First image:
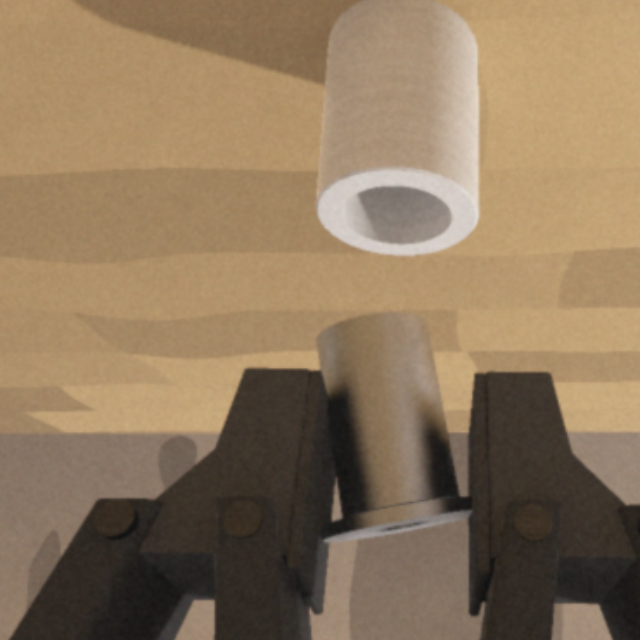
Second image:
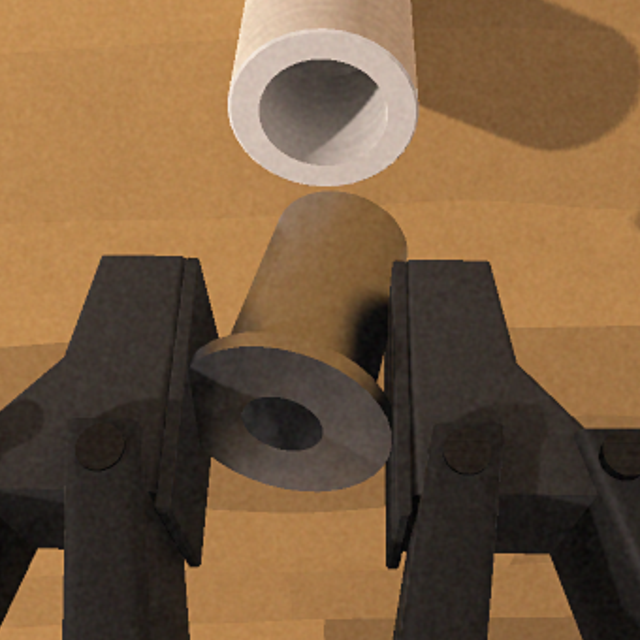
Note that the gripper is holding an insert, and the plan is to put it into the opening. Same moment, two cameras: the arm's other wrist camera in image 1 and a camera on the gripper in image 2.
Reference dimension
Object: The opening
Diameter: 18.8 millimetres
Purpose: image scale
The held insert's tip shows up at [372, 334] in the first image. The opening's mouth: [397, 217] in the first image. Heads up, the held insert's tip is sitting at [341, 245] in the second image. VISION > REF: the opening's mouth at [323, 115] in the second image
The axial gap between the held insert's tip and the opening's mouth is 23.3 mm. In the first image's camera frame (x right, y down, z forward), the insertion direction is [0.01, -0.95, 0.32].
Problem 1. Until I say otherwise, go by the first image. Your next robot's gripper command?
Swing the insert's tail end 11.5° left and 2.5° closer to the camera, pivoting on its tip. Move the insert 3.3 mm right and 3.6 mm farther from the camera. Then slide it straight in.
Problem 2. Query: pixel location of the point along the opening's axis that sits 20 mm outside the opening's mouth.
[393, 324]
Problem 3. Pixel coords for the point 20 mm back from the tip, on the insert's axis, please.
[393, 459]
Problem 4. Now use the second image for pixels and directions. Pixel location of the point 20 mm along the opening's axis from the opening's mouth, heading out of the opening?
[318, 206]
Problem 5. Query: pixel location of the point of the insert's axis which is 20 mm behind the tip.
[304, 356]
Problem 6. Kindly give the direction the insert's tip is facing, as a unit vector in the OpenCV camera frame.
[0.19, -0.65, 0.73]
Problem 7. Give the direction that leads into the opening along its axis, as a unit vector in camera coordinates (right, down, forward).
[0.00, -0.71, 0.70]
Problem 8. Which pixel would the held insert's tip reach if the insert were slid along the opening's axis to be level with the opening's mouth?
[343, 136]
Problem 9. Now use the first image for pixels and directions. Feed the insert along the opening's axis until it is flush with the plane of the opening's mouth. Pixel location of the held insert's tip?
[378, 204]
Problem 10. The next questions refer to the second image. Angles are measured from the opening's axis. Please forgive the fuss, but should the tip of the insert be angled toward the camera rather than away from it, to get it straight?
Yes
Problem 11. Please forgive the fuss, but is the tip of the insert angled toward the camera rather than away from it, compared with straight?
No
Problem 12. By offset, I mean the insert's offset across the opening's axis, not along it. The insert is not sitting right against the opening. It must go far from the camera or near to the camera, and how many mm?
Near to the camera, by 3.8 mm.
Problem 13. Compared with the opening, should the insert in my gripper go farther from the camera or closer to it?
It should go closer to the camera.
